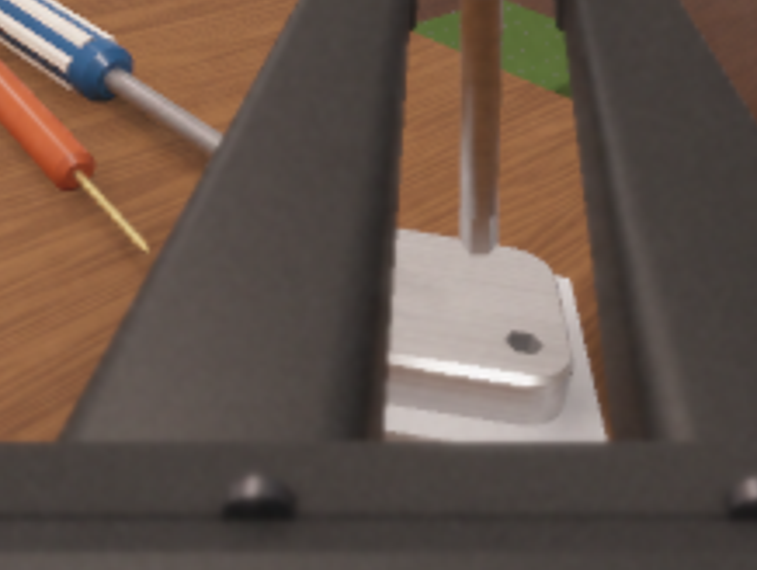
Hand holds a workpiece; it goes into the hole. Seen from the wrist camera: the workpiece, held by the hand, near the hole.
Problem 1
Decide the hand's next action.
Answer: Swing the workpiece's top 8 degrees to the right and 20 degrees away from the viewer, pivoting on its tip. Move the workpiece 12.5 mm to the right and 3.2 mm away from the viewer. Then guide it straight in.
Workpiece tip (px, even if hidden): (479, 244)
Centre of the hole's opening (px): (523, 342)
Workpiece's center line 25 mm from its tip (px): (480, 144)
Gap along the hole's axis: 19.3 mm
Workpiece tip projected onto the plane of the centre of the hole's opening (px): (458, 333)
